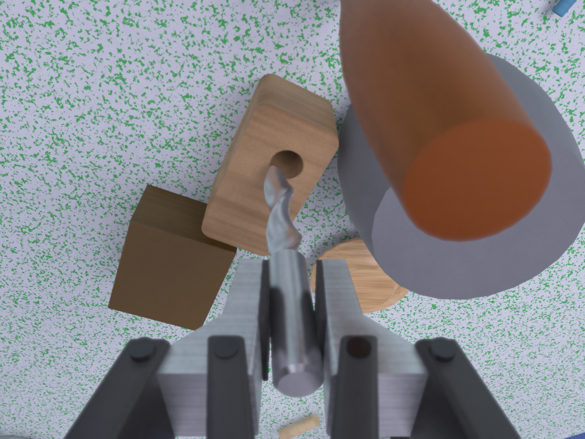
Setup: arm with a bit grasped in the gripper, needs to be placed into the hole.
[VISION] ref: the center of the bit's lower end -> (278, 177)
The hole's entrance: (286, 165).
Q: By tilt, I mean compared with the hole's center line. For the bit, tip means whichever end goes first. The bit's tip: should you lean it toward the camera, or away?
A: toward

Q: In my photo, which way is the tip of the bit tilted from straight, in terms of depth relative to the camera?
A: Away from the camera

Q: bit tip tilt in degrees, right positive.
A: -4

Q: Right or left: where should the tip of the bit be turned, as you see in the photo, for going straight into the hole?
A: right

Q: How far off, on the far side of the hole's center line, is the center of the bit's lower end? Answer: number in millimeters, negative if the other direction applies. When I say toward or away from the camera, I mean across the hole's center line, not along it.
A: 3.1

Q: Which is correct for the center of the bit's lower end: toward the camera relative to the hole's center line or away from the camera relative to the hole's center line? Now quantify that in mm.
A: away, 3.1 mm
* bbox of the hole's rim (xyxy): [270, 151, 303, 179]
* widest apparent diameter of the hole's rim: 33 px
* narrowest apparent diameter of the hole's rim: 29 px
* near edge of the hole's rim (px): (287, 150)
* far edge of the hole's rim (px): (286, 179)
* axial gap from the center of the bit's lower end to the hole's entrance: 2.9 mm
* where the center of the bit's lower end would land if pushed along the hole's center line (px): (278, 172)
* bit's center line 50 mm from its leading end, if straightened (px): (273, 277)
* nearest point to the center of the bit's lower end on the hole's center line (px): (286, 169)
